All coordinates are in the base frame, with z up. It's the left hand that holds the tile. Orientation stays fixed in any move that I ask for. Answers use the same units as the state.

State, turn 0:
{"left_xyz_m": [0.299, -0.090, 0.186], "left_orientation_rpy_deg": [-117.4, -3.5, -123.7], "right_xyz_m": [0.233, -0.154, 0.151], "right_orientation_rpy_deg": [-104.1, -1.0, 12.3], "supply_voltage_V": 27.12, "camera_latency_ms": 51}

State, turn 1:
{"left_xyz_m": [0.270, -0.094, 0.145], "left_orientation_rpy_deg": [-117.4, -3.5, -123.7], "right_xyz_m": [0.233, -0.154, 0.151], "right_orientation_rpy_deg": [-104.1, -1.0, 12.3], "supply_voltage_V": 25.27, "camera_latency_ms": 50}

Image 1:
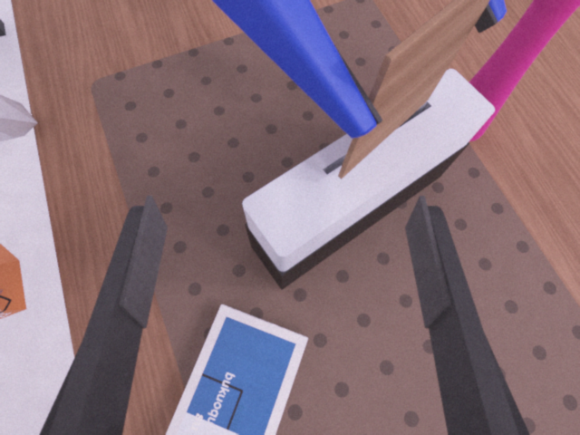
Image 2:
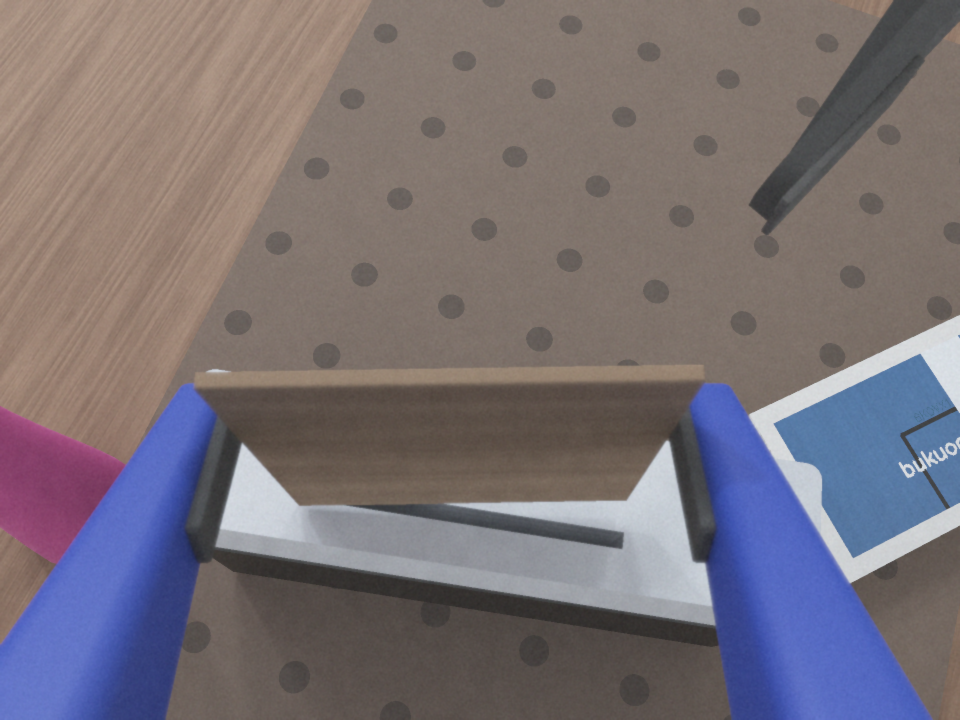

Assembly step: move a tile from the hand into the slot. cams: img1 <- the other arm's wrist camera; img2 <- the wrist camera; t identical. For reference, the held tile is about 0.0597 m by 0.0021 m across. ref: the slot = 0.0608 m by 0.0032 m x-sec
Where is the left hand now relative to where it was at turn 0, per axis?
[-0.029, -0.004, -0.041]

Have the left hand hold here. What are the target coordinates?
[0.270, -0.094, 0.145]

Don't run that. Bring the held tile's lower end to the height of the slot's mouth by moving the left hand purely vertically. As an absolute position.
[0.270, -0.094, 0.142]
